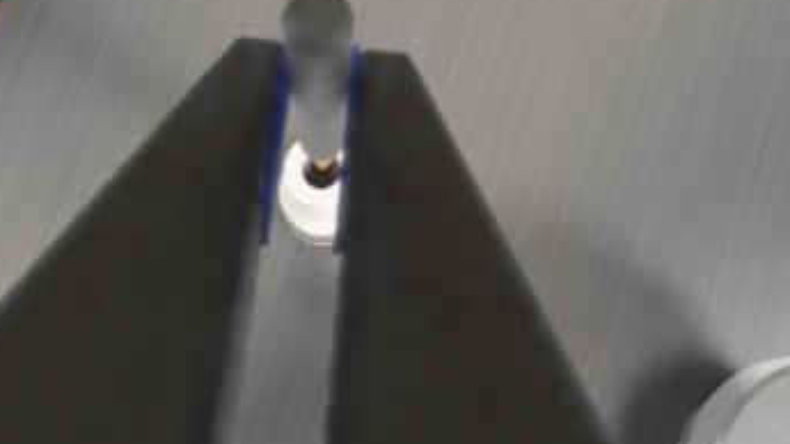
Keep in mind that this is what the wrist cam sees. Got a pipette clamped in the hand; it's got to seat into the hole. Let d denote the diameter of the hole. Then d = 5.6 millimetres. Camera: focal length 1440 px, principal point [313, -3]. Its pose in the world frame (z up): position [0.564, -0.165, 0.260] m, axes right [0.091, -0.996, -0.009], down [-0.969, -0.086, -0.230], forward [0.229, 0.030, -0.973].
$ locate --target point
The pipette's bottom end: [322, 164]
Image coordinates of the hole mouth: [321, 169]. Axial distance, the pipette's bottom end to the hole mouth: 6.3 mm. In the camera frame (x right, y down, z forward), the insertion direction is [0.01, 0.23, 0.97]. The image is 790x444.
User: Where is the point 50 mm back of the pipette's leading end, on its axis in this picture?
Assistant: [320, 107]
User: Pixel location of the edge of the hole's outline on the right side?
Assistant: [341, 169]
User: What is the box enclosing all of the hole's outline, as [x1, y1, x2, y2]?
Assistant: [301, 149, 341, 189]
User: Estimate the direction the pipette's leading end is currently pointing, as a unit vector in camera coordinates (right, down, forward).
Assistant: [0.01, 0.23, 0.97]
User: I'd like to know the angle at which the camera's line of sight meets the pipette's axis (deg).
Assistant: 7°
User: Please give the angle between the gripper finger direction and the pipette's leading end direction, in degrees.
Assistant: 51°
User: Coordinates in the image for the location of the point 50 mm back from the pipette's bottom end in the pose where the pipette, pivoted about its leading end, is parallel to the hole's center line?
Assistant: [320, 107]
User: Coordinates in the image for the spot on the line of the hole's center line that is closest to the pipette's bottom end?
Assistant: [321, 164]
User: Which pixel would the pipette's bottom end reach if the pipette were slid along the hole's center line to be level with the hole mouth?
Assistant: [322, 170]
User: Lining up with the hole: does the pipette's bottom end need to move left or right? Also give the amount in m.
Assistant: 0.000 m
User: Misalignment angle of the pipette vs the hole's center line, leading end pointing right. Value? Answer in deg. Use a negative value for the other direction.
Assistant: 0
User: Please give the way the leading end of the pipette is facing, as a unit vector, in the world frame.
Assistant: [0.00, 0.00, -1.00]
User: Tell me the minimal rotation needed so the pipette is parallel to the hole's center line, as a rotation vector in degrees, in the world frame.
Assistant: [0, 0, 0]
